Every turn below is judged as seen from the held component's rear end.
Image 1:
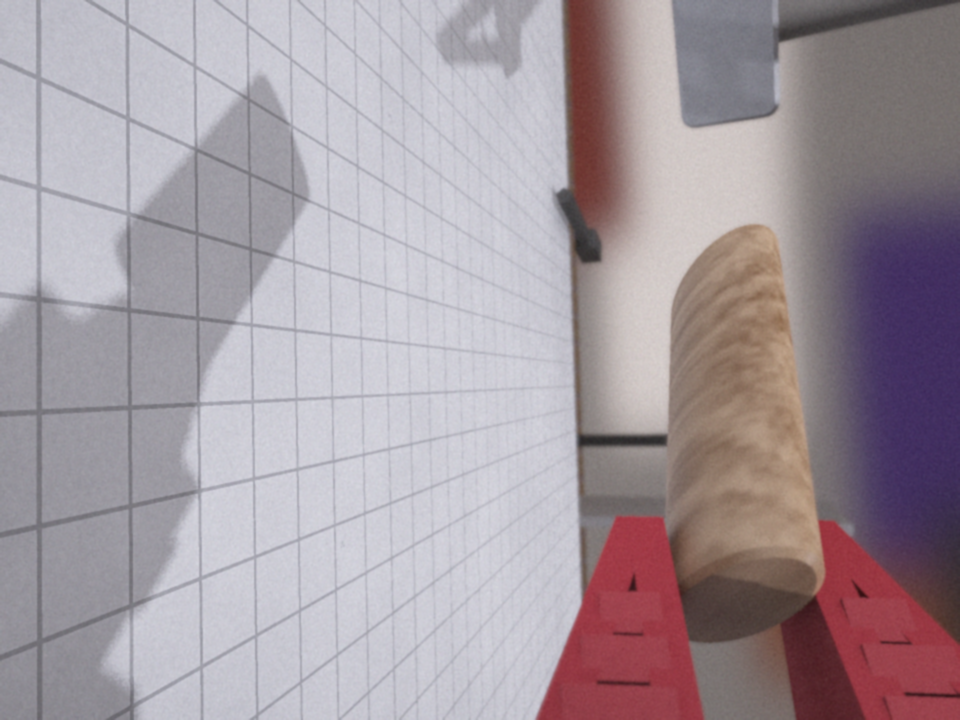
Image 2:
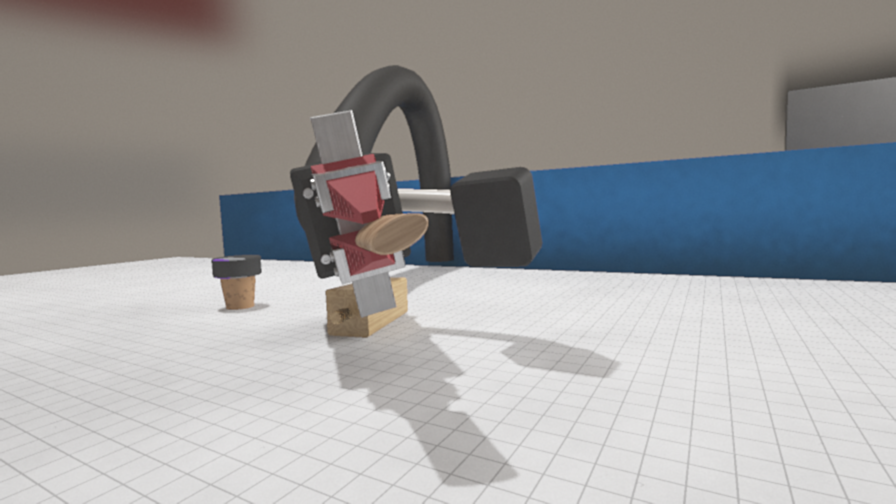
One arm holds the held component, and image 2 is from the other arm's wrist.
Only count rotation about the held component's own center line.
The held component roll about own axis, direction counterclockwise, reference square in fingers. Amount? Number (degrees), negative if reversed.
-14.6

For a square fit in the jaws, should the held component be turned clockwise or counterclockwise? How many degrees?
Counterclockwise, 14.6 degrees
